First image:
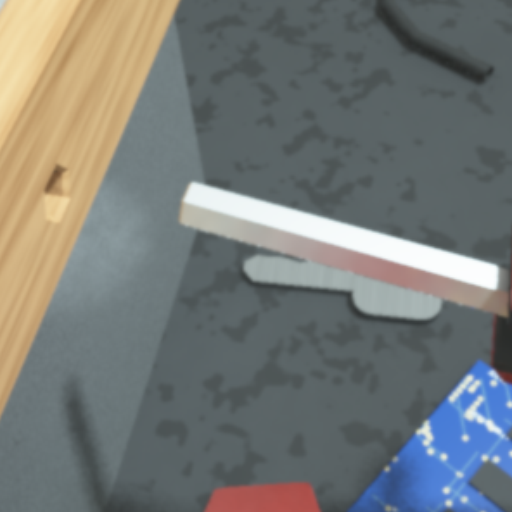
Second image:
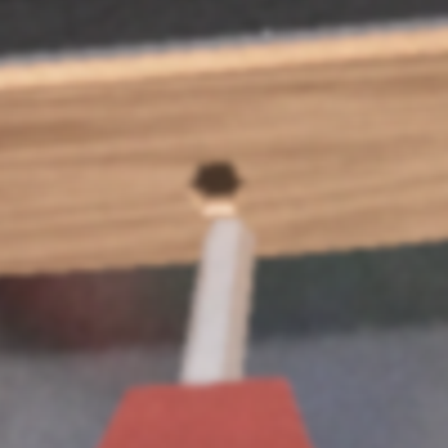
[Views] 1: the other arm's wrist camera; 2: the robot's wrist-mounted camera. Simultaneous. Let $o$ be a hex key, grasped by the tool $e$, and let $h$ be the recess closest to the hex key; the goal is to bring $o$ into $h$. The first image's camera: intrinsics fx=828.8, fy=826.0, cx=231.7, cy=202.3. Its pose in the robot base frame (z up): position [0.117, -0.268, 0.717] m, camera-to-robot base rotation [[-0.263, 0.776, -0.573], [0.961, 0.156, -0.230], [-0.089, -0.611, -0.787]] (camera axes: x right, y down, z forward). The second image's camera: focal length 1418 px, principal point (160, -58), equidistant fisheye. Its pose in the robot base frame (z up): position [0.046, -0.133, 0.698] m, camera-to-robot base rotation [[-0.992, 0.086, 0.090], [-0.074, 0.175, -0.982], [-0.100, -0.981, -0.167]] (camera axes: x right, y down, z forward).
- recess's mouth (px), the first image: (57, 193)
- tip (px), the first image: (186, 203)
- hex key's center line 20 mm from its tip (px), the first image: (334, 245)
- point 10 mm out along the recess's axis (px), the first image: (128, 203)
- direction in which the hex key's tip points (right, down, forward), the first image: [-0.95, -0.27, 0.16]
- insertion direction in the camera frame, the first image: [-0.97, -0.13, 0.21]
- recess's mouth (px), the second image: (216, 187)
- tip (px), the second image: (229, 237)
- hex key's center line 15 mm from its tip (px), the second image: (221, 300)
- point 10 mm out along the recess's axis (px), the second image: (216, 213)
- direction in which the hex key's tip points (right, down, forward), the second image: [0.11, -0.30, 0.95]
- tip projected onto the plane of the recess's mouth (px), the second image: (229, 190)
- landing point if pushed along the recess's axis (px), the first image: (63, 186)

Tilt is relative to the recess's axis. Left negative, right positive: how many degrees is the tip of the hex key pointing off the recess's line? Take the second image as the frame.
3.5°

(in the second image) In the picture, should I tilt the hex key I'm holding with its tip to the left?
Yes

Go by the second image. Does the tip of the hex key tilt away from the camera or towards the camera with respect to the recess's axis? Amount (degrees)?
7.5° towards

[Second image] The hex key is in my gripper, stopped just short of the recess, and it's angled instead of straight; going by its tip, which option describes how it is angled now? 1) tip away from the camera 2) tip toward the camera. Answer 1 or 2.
2

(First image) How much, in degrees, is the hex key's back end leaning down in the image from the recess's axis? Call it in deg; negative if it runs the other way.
7.5

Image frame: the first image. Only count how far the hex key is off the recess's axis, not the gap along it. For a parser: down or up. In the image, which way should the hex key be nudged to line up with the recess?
down
